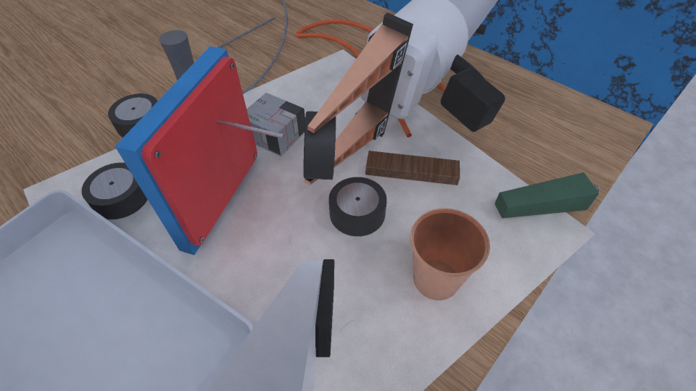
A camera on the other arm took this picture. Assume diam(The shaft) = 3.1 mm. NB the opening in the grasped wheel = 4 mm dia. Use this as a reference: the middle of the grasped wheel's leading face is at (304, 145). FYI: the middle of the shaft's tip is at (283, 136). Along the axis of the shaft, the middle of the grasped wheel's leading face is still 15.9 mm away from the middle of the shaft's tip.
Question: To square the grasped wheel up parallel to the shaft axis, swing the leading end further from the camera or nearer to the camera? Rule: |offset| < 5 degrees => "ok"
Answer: further
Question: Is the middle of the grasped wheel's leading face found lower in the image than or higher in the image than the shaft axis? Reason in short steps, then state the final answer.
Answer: Leading end at (304, 145), shaft at (283, 136)
Gap along the axis ≈ 15.9 mm
Pushed straight on, it lands at (284, 140)
Its miss has a component of 3.6 px toward the bottom of the picture
Scale that way ≈ 1.42 px/mm
Offset = 3.6 / 1.42 = 2.5 mm
=> lower
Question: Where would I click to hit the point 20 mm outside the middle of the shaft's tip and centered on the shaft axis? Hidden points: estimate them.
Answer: (309, 142)
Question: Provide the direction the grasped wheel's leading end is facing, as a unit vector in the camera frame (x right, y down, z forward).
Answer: [-1.00, -0.04, -0.08]
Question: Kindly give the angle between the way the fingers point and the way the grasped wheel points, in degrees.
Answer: 57 degrees
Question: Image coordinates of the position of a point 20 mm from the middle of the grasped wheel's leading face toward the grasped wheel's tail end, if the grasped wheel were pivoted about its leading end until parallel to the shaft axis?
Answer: (331, 151)
